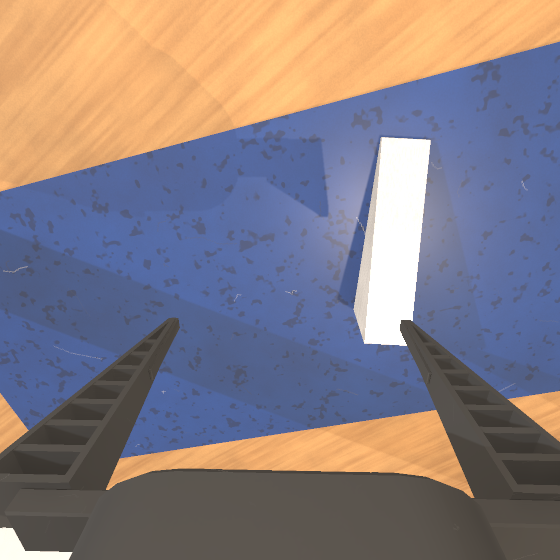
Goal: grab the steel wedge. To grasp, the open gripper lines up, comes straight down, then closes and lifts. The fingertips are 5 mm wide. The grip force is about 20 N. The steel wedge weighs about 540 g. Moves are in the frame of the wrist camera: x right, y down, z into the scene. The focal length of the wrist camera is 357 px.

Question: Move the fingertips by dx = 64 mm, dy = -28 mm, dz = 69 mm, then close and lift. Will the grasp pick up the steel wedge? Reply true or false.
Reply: true
